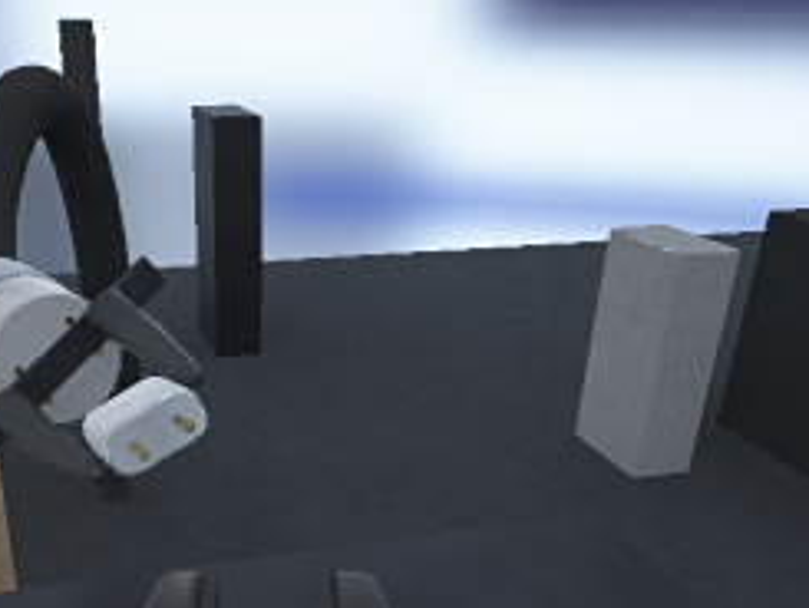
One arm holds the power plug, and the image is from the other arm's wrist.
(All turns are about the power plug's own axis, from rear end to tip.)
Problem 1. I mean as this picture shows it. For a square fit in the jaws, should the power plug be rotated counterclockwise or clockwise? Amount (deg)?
14.1° counterclockwise
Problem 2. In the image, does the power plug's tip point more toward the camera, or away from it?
toward
